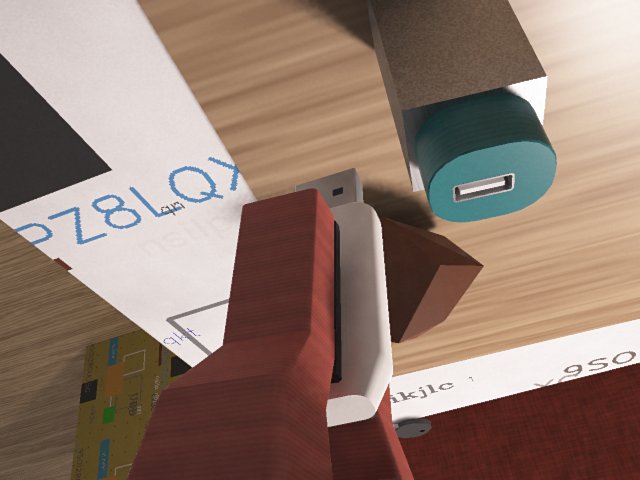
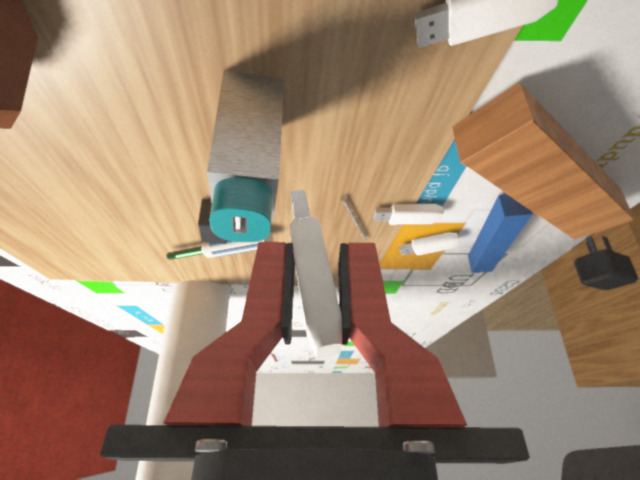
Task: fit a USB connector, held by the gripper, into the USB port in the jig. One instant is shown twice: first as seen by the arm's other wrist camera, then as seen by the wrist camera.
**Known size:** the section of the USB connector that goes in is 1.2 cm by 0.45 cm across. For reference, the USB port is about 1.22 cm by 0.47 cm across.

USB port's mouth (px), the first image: (483, 187)
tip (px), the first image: (328, 184)
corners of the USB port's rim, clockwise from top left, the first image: (454, 187), (512, 174), (511, 188), (455, 201)
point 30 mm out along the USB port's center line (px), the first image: (526, 306)
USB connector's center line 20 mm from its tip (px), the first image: (328, 261)
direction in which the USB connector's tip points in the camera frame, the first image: [0.01, -0.70, 0.72]
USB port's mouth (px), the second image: (239, 225)
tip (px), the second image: (298, 202)
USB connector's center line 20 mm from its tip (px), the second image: (309, 255)
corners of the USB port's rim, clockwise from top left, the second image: (233, 216), (245, 217), (245, 232), (234, 231)
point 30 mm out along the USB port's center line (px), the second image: (232, 297)
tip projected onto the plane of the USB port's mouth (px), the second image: (298, 184)
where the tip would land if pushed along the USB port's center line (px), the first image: (324, 158)
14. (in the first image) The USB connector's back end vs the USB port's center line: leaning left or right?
left
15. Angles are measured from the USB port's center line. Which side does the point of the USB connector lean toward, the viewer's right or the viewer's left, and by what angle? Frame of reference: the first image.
The viewer's right, 5°
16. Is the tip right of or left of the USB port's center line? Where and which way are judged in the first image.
left
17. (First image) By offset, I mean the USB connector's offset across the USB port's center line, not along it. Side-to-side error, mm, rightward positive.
-29.4 mm
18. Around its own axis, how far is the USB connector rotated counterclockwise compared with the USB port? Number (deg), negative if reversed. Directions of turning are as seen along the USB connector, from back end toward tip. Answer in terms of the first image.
10
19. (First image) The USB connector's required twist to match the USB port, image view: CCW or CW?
CW
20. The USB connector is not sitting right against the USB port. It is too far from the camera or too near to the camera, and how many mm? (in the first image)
Too near to the camera, by 22.0 mm.
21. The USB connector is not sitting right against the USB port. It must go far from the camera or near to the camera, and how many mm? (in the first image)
Far from the camera, by 22.0 mm.
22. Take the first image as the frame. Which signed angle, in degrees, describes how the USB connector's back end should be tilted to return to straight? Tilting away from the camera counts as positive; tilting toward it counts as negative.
+10°
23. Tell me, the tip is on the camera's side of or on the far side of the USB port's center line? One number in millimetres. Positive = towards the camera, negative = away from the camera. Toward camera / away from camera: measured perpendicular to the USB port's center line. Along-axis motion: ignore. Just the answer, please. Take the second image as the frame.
30.7
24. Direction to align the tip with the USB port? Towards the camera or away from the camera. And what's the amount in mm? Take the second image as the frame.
30.7 mm away
